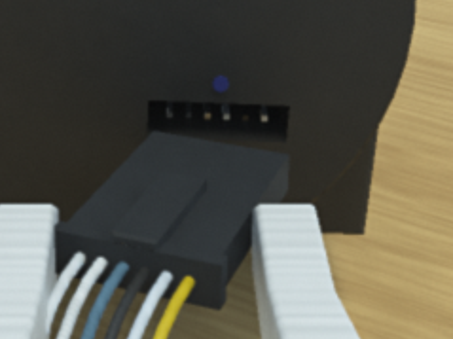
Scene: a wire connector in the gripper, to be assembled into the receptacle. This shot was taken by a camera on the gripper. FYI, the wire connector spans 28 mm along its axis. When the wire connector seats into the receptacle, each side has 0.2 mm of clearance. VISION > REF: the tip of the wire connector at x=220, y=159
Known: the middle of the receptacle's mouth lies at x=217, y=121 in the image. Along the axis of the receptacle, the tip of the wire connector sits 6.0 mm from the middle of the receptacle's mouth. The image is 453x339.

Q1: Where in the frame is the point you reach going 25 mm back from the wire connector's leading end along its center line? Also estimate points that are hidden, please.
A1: x=145, y=254
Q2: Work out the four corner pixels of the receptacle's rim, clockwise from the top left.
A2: x=148, y=100, x=289, y=105, x=286, y=142, x=146, y=137
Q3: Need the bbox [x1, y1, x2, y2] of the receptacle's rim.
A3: [146, 100, 289, 142]
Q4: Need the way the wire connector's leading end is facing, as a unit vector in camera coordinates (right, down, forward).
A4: [0.37, -0.36, 0.86]
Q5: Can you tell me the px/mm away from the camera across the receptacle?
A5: 6.9
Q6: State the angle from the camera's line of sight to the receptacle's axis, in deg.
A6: 26°
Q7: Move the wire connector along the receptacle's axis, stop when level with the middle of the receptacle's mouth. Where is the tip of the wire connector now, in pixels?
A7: x=218, y=138
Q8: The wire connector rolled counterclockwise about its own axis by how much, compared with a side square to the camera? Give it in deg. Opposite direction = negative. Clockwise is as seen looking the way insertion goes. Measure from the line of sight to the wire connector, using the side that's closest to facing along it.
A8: 32
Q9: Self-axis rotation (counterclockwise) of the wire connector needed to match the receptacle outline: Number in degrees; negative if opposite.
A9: -3
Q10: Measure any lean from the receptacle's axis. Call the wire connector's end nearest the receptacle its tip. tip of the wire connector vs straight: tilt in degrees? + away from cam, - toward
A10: +4°
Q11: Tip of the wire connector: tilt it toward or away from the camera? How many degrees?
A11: Toward, 4°
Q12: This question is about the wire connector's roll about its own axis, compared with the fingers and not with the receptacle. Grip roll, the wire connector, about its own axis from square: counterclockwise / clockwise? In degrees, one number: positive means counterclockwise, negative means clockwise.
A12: 0
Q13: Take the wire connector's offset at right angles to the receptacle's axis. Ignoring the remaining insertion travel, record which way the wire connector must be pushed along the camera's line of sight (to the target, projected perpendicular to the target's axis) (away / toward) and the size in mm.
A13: Toward, 2.4 mm
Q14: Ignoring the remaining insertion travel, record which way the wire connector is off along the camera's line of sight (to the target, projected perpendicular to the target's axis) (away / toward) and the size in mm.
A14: Away, 2.4 mm
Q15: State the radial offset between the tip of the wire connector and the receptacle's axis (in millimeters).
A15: 2.4 mm
